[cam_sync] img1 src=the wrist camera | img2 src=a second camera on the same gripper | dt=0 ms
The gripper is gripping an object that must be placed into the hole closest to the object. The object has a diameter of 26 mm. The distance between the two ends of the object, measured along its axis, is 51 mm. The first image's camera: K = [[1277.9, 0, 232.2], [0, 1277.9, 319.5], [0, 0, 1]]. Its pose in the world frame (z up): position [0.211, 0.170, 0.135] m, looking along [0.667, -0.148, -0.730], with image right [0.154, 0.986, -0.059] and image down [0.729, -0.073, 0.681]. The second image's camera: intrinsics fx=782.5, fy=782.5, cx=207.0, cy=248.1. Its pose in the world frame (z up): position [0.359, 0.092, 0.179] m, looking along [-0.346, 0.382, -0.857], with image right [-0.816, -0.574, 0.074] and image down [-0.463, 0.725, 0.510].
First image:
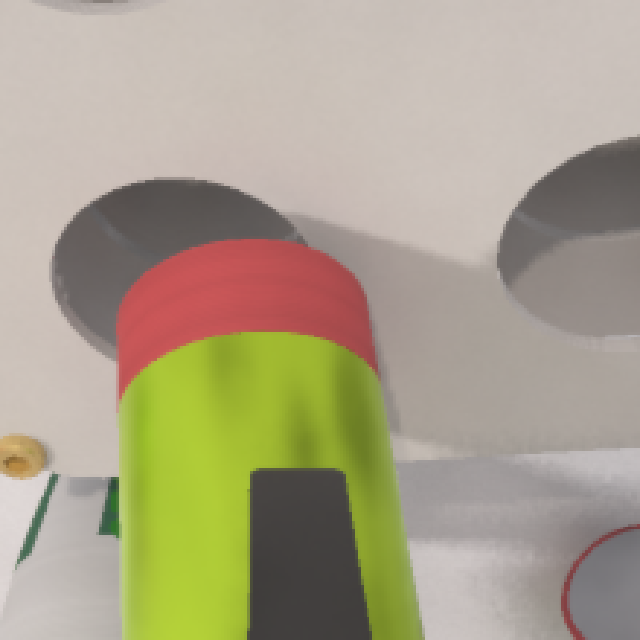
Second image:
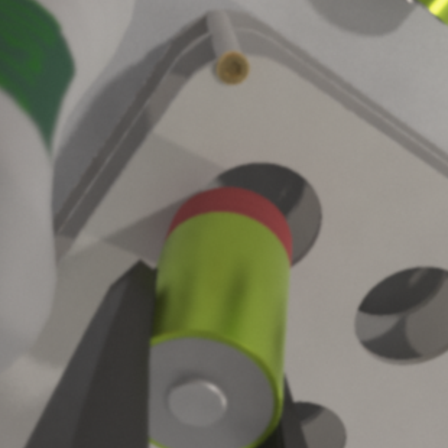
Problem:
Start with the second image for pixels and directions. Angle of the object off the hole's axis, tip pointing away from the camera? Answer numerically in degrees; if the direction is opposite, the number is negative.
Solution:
3

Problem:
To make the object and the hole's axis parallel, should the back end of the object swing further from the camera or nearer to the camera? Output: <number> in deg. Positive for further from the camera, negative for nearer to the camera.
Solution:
3

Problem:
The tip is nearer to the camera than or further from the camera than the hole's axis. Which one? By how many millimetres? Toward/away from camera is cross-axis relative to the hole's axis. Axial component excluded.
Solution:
further, 1.7 mm

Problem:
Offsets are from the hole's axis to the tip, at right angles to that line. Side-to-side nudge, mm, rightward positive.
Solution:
6.3 mm

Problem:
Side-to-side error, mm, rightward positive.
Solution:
-6.3 mm

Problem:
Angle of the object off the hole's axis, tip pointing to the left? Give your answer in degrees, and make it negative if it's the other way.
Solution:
-11

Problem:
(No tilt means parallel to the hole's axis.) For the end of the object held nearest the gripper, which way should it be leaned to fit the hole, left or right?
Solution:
right

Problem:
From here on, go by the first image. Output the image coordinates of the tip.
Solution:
(242, 319)

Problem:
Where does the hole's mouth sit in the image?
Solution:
(185, 286)

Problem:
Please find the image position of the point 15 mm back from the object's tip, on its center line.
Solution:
(253, 441)

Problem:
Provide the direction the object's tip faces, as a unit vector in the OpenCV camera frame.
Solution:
[-0.07, -0.79, 0.62]

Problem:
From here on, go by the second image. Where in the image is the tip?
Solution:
(229, 242)

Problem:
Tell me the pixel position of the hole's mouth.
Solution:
(256, 223)

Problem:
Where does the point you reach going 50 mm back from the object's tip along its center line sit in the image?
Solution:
(197, 399)

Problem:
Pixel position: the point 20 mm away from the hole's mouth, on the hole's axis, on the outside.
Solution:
(269, 274)

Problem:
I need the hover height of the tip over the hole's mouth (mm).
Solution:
2.4 mm

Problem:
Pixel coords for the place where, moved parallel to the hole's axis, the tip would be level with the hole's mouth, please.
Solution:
(228, 236)

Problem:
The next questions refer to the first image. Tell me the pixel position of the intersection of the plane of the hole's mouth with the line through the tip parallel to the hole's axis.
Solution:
(243, 303)
